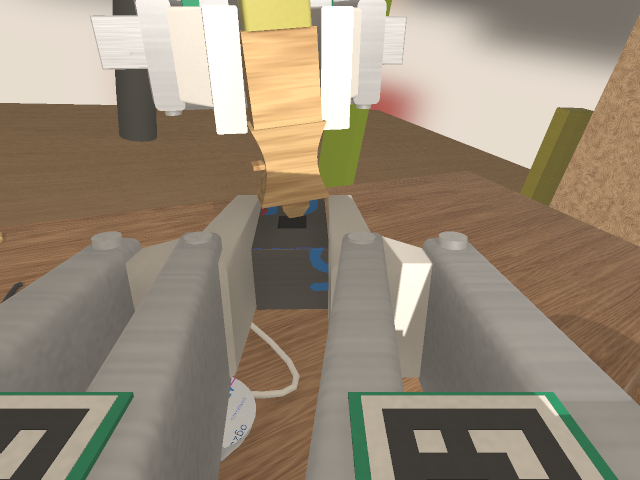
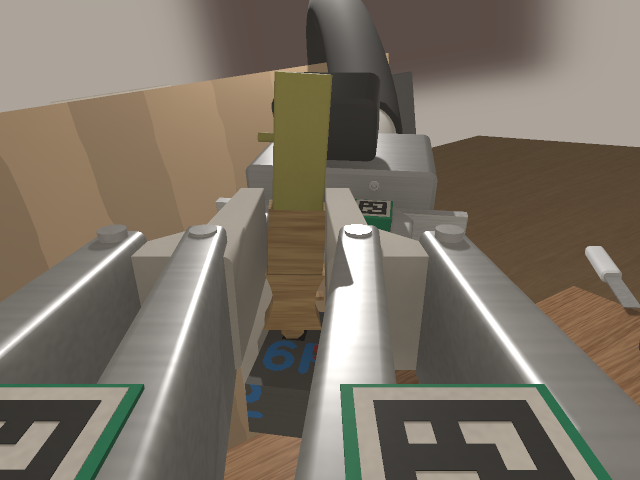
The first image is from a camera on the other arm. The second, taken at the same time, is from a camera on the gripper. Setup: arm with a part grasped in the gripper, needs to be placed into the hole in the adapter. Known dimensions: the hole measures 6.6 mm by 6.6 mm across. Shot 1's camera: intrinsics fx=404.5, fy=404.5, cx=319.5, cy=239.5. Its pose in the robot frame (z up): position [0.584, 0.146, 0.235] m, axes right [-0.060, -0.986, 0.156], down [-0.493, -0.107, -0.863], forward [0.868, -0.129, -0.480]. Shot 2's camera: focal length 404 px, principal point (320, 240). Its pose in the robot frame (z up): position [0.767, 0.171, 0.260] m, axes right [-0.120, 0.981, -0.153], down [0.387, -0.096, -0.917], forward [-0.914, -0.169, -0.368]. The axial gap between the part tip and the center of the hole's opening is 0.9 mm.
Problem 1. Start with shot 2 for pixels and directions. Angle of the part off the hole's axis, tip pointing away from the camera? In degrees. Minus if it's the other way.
0.6
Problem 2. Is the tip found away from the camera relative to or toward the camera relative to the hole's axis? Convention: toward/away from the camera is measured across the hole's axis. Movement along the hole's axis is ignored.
toward
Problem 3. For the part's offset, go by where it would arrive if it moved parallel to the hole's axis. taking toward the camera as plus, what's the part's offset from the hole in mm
+2.1 mm
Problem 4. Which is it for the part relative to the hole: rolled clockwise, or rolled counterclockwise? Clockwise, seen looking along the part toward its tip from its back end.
counterclockwise
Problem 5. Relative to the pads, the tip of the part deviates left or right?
left
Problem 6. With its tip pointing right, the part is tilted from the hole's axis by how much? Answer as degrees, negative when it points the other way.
-3.5
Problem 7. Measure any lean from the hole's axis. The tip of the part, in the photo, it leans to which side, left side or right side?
left
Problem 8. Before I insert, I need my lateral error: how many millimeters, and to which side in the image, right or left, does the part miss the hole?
1.0 mm, left
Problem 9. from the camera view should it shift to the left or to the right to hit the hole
to the right
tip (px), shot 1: (294, 214)
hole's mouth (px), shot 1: (292, 221)
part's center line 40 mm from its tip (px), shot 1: (275, 25)
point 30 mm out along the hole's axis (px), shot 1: (287, 87)
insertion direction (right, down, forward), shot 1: [0.00, 0.87, 0.49]
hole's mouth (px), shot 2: (295, 333)
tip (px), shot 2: (292, 334)
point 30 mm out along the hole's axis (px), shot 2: (292, 239)
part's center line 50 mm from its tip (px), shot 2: (299, 163)
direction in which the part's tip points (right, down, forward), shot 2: [-0.06, 0.92, 0.39]
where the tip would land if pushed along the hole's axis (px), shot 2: (292, 337)
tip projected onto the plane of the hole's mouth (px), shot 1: (294, 217)
